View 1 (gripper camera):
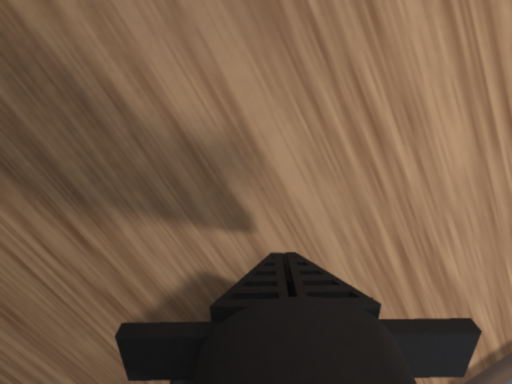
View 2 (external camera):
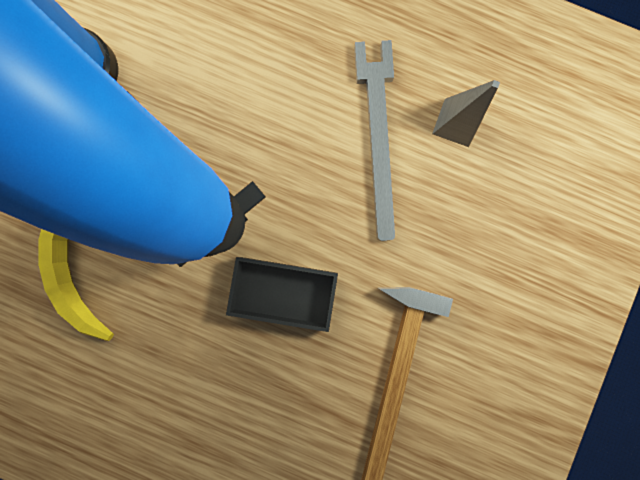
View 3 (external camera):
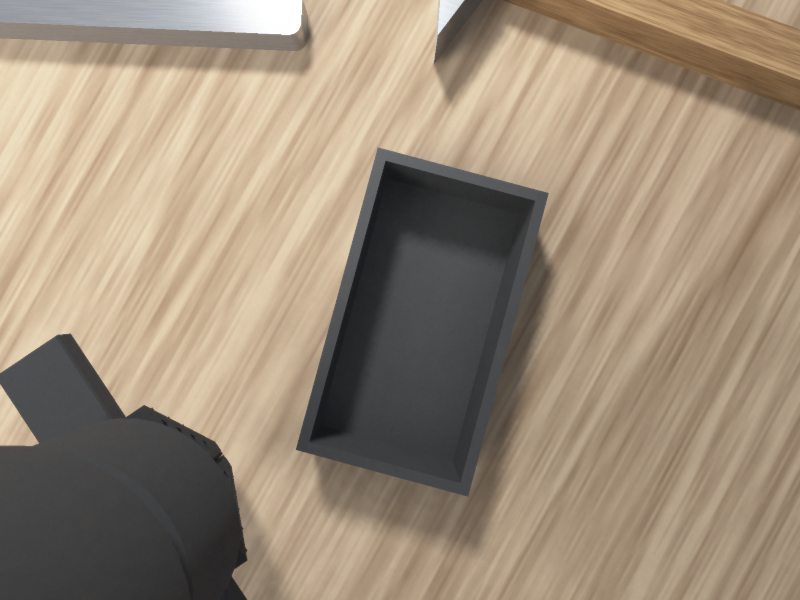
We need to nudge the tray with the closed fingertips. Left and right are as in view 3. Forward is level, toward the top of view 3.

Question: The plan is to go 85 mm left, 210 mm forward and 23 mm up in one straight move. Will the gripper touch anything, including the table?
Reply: No.
